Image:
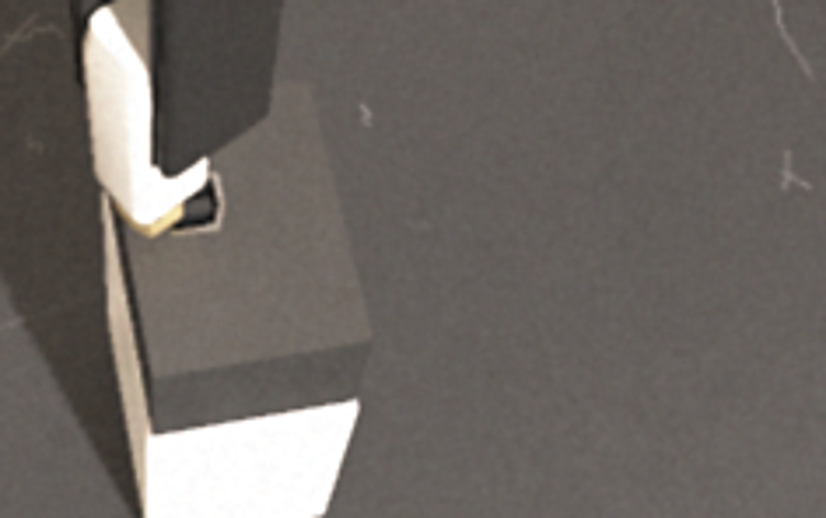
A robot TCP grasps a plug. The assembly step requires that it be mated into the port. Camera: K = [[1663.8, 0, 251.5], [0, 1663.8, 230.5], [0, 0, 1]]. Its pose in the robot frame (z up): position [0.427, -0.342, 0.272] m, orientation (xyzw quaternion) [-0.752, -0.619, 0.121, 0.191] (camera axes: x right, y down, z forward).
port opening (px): [189, 204]
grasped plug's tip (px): [151, 209]
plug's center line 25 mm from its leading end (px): [149, 132]
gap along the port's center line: 2 mm
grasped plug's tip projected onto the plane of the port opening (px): [151, 216]
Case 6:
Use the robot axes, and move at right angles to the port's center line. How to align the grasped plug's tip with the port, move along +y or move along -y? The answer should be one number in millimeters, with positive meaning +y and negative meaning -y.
6
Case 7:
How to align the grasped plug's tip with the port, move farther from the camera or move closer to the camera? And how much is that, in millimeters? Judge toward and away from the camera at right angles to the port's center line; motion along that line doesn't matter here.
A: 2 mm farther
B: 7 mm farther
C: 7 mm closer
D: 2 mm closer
A
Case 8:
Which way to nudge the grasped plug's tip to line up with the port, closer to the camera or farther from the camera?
farther
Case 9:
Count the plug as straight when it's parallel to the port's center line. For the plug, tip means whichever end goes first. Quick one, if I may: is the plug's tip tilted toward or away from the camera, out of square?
Away
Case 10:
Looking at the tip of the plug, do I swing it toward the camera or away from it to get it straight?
Toward
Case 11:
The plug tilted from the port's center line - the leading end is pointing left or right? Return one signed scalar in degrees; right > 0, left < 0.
1
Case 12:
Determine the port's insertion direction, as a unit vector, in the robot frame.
[0.00, 0.00, -1.00]
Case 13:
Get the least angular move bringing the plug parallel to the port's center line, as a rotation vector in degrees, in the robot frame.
[-1, -2, 0]
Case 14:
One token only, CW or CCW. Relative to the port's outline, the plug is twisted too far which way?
CCW
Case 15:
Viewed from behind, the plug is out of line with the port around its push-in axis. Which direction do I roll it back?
Clockwise
